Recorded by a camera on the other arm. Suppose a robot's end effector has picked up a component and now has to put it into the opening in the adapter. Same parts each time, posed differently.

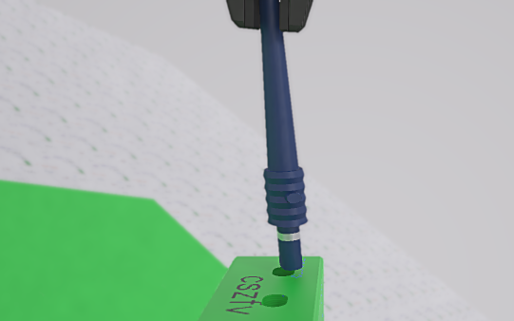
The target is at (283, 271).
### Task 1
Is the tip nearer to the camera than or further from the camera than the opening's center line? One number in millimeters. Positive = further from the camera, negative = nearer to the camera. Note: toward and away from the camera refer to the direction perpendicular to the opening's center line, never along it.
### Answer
0
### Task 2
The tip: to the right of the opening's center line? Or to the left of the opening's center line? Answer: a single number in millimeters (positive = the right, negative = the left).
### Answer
2
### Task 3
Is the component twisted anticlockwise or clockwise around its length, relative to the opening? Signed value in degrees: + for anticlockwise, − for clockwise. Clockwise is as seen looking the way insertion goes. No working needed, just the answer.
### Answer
20

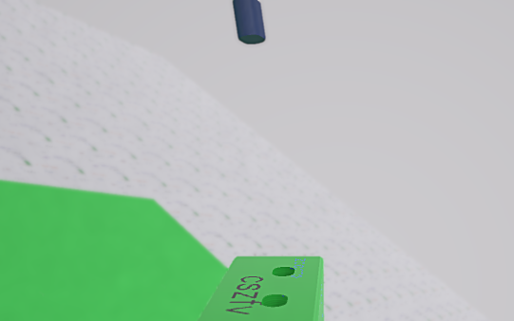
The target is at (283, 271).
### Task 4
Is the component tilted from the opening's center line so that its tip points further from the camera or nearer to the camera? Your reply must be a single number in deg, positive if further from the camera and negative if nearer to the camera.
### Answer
-12
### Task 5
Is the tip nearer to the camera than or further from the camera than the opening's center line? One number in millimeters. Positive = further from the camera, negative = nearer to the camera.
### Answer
-6
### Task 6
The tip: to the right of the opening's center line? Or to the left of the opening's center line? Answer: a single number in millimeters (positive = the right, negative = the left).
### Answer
-6
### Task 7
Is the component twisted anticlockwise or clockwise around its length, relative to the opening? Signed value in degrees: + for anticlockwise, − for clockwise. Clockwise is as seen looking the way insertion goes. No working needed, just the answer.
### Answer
-14

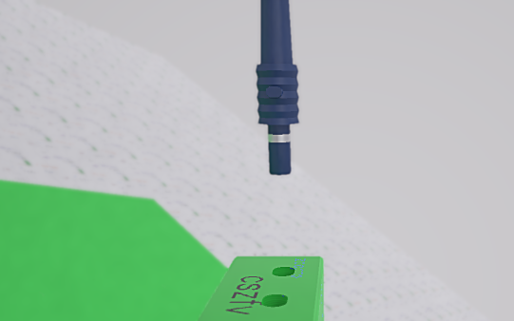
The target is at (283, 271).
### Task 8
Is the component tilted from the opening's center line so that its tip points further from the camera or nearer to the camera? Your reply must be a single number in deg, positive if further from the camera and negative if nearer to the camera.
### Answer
0
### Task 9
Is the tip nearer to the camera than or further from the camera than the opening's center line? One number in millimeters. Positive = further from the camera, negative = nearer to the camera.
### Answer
0
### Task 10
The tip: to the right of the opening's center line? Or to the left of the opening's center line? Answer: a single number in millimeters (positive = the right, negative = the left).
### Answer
0
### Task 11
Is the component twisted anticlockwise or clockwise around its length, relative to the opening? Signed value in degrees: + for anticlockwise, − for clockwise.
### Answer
0

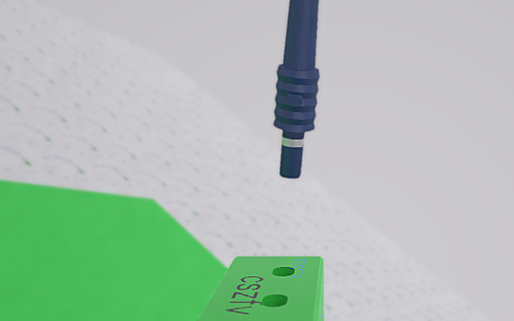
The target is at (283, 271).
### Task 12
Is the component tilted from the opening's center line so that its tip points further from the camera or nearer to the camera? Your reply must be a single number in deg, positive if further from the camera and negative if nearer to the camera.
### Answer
8
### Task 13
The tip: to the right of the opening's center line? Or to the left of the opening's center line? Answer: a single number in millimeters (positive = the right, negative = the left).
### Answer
3
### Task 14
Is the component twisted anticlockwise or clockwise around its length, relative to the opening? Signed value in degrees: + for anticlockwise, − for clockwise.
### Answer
0

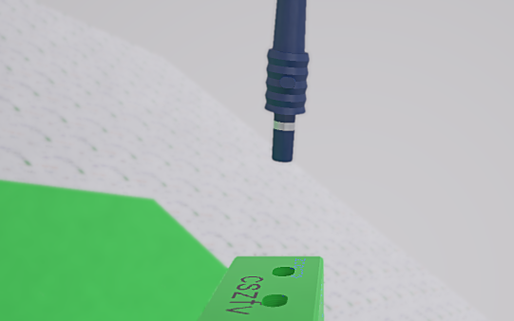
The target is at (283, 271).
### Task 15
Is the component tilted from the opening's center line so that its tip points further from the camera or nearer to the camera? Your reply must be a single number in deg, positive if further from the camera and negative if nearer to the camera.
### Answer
7
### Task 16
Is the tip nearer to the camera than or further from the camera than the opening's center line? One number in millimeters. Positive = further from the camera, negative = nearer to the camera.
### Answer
2
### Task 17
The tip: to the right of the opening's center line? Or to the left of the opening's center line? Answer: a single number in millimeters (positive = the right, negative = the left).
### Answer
1
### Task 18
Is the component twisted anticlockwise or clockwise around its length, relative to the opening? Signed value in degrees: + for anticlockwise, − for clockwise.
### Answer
6

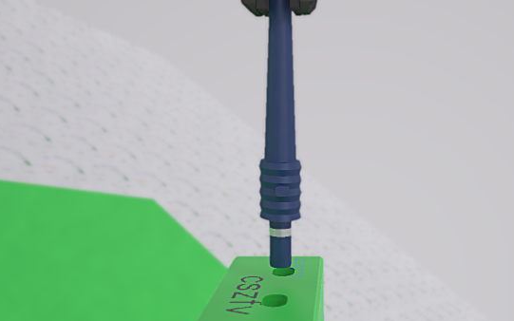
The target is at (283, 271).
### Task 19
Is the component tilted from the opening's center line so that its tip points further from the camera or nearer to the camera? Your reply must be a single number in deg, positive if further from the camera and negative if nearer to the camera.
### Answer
-1
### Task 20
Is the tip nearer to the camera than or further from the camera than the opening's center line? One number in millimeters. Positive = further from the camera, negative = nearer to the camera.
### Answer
-8
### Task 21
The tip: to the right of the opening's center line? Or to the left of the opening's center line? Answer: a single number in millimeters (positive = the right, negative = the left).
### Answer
-1
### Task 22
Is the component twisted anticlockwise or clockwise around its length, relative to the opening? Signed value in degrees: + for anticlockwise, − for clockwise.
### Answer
8

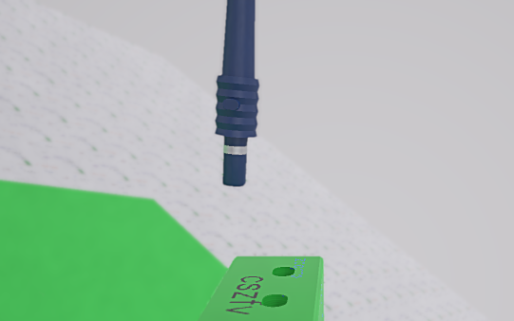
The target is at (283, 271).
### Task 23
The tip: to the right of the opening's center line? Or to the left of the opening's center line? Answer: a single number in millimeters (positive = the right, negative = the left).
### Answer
-12
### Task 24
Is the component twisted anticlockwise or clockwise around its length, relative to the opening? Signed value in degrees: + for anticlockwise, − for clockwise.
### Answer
-1
